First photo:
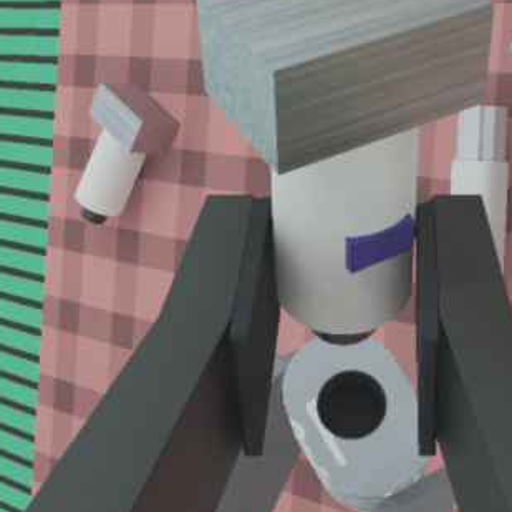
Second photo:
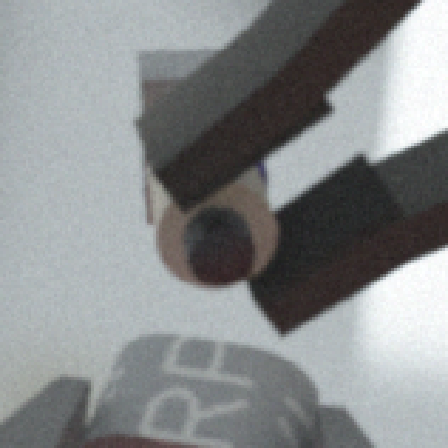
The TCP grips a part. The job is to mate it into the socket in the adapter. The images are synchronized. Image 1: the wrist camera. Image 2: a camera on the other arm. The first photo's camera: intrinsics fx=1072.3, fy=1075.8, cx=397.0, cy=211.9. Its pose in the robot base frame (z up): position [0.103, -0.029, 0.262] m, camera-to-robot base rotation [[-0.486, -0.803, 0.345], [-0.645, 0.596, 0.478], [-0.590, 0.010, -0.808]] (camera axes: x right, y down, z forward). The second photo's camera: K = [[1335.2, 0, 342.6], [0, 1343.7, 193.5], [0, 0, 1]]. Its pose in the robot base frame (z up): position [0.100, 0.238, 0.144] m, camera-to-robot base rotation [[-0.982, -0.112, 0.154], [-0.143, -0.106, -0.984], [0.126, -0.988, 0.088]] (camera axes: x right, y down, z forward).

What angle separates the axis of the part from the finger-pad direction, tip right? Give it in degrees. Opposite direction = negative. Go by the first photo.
-2
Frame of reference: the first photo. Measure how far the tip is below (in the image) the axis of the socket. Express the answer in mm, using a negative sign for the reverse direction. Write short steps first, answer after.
Tip at (343,319), socket at (351,404)
Gap along the axis ≈ 25.0 mm
Pushed straight in, it lands at (348,370)
Its miss has a component of 34.4 px toward the top of the picture
Scale that way ≈ 6.34 px/mm
Offset = 34.4 / 6.34 = 5.4 mm
=> -5.4
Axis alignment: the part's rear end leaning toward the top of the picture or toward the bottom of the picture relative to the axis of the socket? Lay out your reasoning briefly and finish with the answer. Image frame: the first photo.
Tip at (343,319)
30 mm back along its center line: (344,140)
If it were straight, that would be at (336,233)
The difference has a component of 104.4 px toward the top of the picture
At about 8.04 px/mm, that's 104.4 / 8.04 = 13.0 mm
Its rear end leans asin(13.0 / 30) = 26° that way, so its tip points toward the bottom of the picture
=> Up
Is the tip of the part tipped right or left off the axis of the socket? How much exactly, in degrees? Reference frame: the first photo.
Left, 1°
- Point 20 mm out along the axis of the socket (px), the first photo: (348,369)
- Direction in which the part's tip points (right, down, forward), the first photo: [-0.04, 0.76, 0.65]
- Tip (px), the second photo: (222,258)
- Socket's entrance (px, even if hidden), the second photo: (208,386)
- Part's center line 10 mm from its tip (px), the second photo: (214,225)
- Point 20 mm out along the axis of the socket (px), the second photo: (247,277)
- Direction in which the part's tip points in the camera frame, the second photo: [0.19, 0.45, -0.87]
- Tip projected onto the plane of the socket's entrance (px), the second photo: (171,392)
